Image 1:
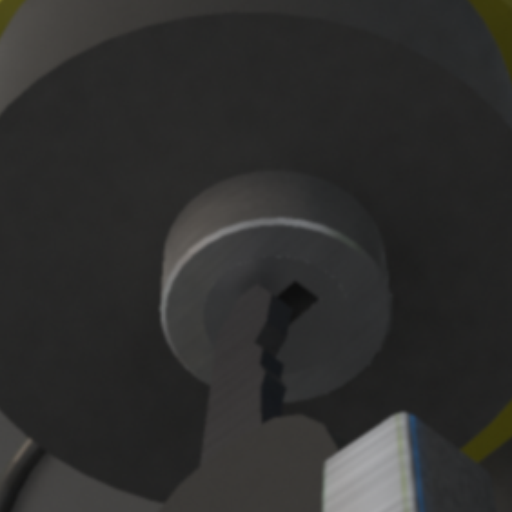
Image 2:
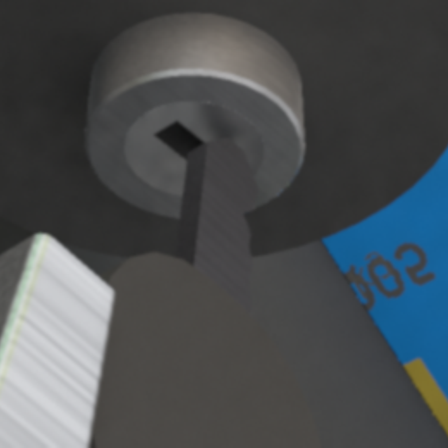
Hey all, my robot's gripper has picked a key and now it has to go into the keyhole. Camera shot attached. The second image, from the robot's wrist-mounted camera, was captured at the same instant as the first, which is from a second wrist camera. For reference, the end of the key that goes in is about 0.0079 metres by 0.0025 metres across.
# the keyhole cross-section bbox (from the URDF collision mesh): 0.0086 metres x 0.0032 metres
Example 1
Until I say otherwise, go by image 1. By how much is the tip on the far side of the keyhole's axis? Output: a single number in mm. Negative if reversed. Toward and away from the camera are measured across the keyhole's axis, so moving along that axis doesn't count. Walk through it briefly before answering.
Image 1: tip at [258, 297], keyhole at [276, 316]
Image 2: tip at [227, 150], keyhole at [194, 150]
Let g be the gap along the axis, d the offset away from image 1's camera, and s the offset to the right in image 1
s ≈ -1.6 mm
In image 1 it looks -1.7 mm out along the axis: 0.64 g + 0.77 d + 0.01 s = -1.7
In image 2 it looks 3.2 mm across the axis (right is positive): -1.0 d - 0.05 s = 3.2
Solving: g = 1.1 mm, d = -3.1 mm
Final answer: -3.1
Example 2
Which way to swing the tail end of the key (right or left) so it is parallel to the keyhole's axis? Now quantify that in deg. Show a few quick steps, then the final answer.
Tip at [258, 297]
20 mm back along its center line: [241, 470]
If it were straight, that would be at [262, 458]
The difference has a component of 22.2 px left
At about 12.33 px/mm, that's 22.2 / 12.33 = 1.8 mm
Its tail end leans asin(1.8 / 20) = 5° that way, so its tip points right
Final answer: right, 5°
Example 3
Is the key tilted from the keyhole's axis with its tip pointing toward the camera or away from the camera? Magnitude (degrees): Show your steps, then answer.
If it were straight, the key would be seen about 39° from end-on
It's seen about 43° from end-on
Its tail end leans 43 - 39 = 4° away from the camera, so its tip points toward the camera
Final answer: toward, 4°
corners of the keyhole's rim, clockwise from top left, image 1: [233, 333], [295, 279], [320, 298], [258, 351]
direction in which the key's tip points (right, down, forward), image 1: [0.12, -0.48, 0.87]
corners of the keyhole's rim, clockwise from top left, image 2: [152, 134], [177, 119], [234, 165], [210, 179]
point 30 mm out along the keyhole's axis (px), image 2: [186, 433]
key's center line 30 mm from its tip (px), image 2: [202, 415]
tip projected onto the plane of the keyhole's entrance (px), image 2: [227, 141]
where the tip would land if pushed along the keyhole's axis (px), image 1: [258, 289]
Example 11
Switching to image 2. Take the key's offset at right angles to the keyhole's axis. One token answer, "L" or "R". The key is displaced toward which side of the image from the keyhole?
R
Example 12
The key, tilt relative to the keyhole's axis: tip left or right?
right
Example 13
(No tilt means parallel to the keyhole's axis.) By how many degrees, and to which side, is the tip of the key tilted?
4° to the right
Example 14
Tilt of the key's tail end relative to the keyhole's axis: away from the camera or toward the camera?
toward
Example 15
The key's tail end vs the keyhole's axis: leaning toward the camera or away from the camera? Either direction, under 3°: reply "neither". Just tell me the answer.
toward
